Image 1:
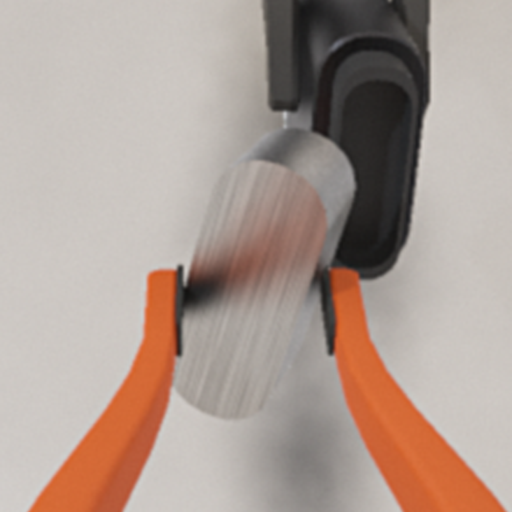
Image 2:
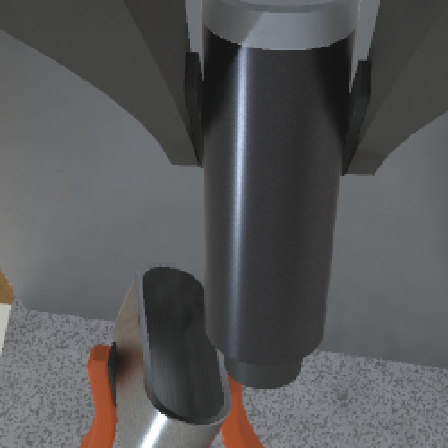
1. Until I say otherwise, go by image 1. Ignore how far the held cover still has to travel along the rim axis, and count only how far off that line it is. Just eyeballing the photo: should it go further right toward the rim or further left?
It should go further right.

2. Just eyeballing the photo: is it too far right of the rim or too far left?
It's too far left.

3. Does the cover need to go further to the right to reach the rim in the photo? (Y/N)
Y

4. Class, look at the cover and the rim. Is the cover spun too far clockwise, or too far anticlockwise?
clockwise

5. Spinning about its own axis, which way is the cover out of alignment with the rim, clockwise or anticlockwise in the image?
It's out clockwise.

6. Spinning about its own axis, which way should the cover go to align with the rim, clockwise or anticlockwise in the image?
It should go anticlockwise.

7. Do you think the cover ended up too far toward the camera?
No

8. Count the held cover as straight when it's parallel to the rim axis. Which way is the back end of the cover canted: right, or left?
It's canted left.

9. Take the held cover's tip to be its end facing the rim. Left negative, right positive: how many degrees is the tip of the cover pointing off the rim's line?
19°

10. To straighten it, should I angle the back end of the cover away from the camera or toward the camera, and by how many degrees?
Away from the camera, 7 degrees

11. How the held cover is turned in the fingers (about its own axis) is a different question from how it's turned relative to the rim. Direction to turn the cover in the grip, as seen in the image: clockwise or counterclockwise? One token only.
counterclockwise
